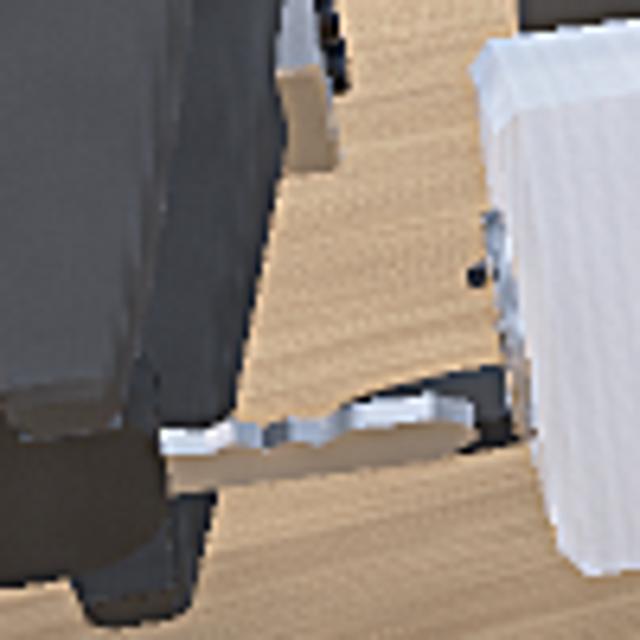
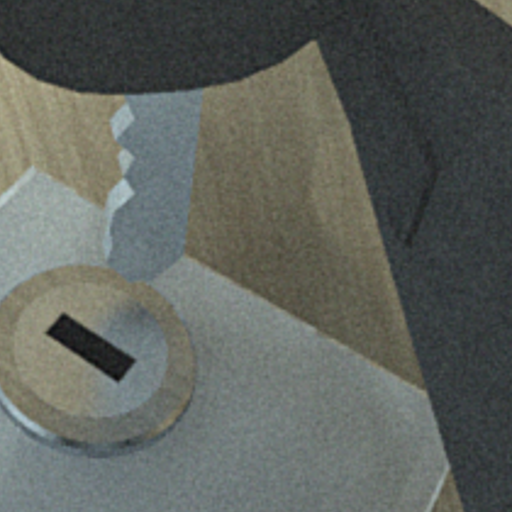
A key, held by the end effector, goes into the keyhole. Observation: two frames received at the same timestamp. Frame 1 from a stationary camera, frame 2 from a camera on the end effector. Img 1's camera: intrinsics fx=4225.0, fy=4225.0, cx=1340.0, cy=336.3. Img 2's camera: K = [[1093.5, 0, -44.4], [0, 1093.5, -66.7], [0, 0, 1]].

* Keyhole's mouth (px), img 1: (499, 326)
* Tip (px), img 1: (474, 421)
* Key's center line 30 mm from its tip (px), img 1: (66, 471)
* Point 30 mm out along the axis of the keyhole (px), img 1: (93, 388)
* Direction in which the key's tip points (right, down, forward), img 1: [0.97, -0.12, 0.22]
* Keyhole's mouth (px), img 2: (89, 346)
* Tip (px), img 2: (138, 271)
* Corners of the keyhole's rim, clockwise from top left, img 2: (63, 311), (137, 360), (118, 384), (43, 333)
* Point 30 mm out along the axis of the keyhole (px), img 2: (110, 78)
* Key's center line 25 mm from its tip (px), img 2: (156, 56)
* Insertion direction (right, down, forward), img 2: [0.02, 0.82, 0.56]
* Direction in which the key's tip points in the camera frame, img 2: [0.05, 0.81, 0.59]
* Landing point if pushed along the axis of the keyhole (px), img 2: (136, 292)
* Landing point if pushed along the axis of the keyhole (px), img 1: (513, 415)

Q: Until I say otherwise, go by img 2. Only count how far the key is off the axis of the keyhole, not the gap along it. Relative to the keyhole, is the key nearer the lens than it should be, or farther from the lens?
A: Farther

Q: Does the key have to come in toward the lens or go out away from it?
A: in

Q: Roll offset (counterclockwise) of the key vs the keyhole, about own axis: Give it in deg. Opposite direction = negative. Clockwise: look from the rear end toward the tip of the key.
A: 43

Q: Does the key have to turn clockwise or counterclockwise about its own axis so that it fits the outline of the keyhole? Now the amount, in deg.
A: Clockwise, 43 deg

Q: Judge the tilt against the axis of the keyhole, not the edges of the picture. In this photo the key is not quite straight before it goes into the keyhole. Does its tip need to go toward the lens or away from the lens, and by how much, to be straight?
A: Toward the lens, 2°

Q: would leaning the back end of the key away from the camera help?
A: yes

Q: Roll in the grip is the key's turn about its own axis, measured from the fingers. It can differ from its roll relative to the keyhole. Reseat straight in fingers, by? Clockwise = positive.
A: +3°

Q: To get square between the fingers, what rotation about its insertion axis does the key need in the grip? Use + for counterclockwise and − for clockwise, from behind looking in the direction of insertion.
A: -3°

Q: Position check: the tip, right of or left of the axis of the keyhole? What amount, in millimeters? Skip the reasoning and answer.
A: Right, 3 mm

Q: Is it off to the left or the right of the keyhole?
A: right
